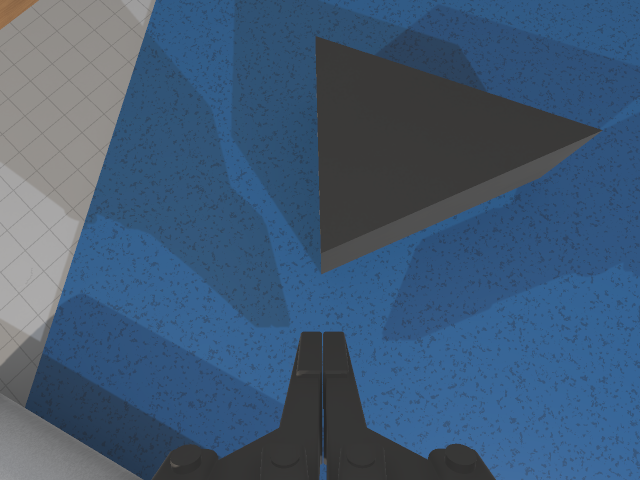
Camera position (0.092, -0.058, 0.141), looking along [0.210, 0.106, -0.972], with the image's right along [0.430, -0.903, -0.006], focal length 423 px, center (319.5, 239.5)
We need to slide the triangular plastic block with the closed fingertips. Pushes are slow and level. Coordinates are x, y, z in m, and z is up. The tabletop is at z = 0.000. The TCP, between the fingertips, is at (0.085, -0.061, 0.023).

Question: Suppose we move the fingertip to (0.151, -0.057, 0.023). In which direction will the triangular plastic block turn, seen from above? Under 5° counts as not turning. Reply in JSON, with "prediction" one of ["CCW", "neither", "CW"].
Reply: {"prediction": "CW"}

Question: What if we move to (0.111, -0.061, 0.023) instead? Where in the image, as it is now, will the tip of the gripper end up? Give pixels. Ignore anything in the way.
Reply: (361, 286)
